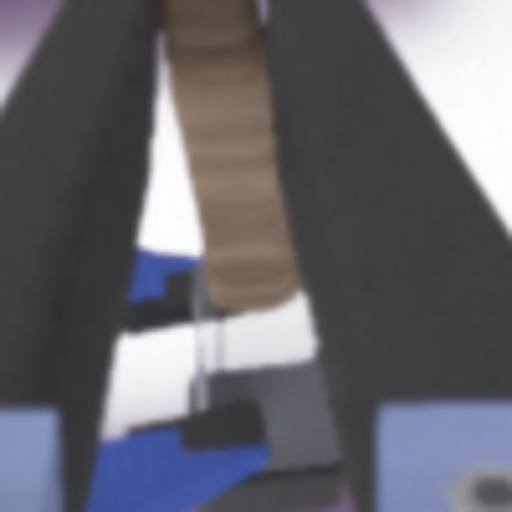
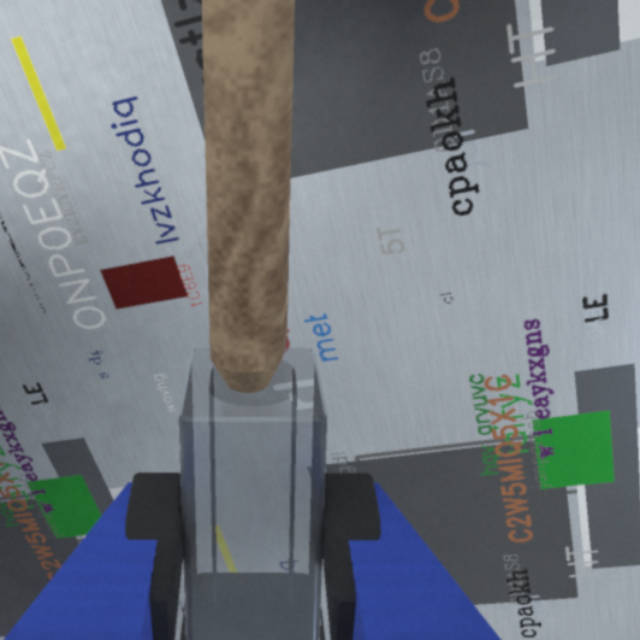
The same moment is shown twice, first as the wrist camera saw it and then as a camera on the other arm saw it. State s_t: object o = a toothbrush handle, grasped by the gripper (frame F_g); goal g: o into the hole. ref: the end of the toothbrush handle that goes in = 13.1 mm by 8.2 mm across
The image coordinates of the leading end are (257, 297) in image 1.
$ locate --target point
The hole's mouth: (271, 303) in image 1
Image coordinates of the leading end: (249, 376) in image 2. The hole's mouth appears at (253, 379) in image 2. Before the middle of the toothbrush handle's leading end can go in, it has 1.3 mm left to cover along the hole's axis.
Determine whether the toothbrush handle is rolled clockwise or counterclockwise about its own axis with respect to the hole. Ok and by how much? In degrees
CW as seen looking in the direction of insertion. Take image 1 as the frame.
Clockwise, 7 deg
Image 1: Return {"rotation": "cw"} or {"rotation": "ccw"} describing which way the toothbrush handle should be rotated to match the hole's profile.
{"rotation": "ccw"}
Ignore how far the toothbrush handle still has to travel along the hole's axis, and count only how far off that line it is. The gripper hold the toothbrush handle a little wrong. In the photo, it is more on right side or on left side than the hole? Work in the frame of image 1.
Left side
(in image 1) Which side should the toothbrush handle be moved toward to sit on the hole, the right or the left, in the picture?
right
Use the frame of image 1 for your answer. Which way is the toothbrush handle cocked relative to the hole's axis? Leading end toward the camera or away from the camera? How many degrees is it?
Away, 1 deg
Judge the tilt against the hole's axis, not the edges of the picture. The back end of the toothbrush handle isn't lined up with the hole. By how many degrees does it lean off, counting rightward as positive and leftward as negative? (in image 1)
-6°
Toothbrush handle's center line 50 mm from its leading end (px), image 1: (222, 83)
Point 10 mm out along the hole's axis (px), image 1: (273, 266)
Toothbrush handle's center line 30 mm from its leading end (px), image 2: (249, 116)
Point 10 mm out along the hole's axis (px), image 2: (253, 299)
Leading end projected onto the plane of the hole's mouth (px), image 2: (249, 385)
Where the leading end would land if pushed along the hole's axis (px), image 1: (257, 302)
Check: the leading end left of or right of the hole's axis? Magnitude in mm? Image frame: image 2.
Left, 0.4 mm
